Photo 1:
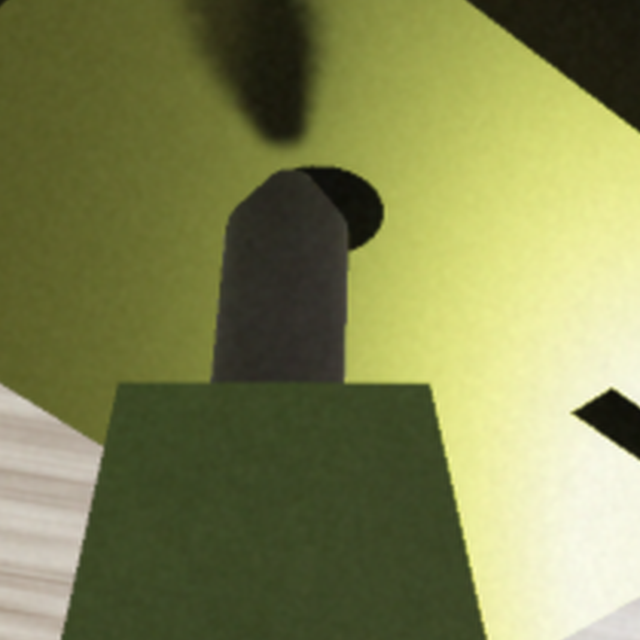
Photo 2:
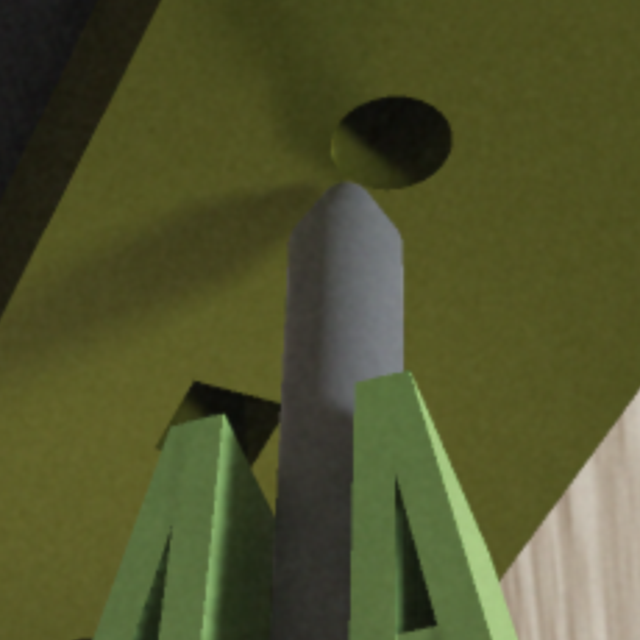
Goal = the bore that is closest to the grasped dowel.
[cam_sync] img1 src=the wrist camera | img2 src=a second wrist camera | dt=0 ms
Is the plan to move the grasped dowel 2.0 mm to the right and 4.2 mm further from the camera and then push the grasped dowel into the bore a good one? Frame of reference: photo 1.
No. Swing the grasped dowel's back end 6° further from the camera, pivoting on its tip. Then make that move, and guide it straight in.
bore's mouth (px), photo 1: x=319, y=211
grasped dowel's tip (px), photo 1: x=290, y=188
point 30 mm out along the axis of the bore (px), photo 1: x=305, y=596
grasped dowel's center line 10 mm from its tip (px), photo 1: x=283, y=292
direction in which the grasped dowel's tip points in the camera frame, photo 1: [0.05, -0.51, 0.86]
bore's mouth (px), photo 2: x=391, y=143
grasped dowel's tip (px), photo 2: x=346, y=199
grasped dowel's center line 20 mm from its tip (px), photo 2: x=342, y=420
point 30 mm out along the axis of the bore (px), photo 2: x=442, y=473
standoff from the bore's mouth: 2.0 mm
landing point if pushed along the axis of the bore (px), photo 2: x=343, y=179
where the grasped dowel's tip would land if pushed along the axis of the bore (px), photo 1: x=291, y=165

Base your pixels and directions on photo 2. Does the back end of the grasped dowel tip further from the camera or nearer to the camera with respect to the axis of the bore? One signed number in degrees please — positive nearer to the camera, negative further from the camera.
-1
